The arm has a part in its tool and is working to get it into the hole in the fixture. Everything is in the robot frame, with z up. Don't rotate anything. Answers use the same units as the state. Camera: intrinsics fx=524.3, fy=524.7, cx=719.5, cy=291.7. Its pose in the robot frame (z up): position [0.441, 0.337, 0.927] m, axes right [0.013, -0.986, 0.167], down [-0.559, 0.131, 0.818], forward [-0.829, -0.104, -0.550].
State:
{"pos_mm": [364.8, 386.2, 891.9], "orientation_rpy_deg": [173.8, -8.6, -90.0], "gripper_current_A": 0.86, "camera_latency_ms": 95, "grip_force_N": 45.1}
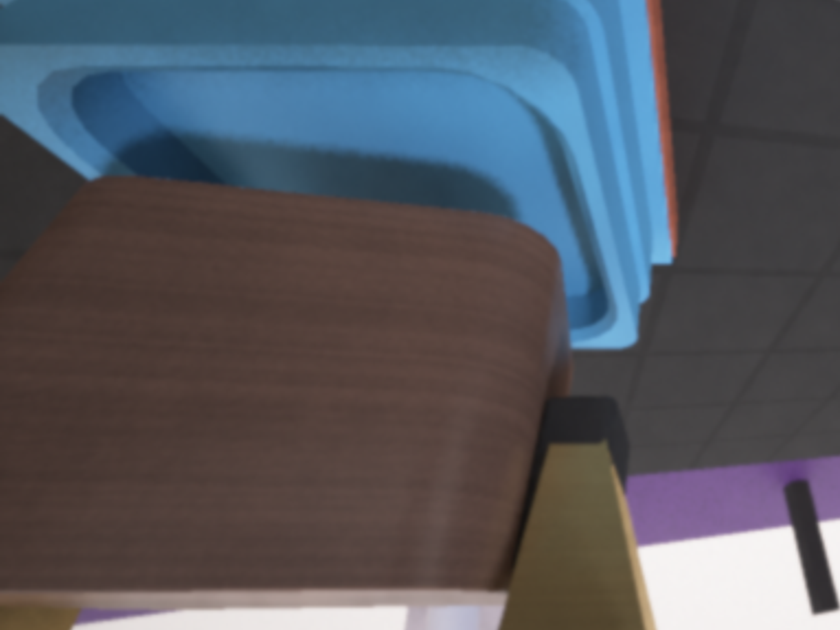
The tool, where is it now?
[364.8, 386.2, 891.9]
